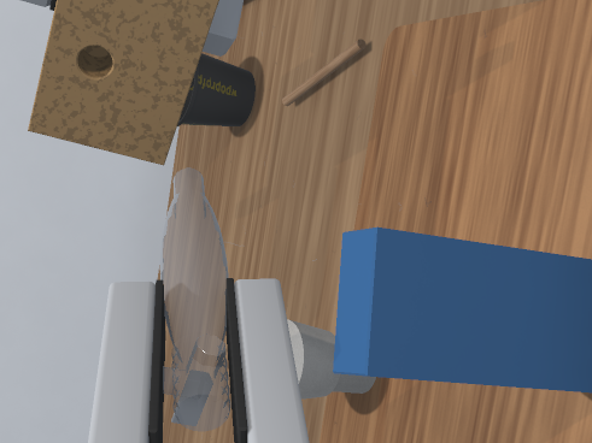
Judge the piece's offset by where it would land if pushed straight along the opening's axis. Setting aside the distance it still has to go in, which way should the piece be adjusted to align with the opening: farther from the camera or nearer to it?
Nearer

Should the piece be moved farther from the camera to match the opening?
No

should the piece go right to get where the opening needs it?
no

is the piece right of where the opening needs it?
yes

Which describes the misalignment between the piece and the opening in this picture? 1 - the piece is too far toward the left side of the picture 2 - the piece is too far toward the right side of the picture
2

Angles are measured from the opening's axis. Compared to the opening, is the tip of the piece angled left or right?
Left.

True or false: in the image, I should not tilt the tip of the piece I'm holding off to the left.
True

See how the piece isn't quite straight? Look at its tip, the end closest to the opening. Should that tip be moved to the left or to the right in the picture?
Right
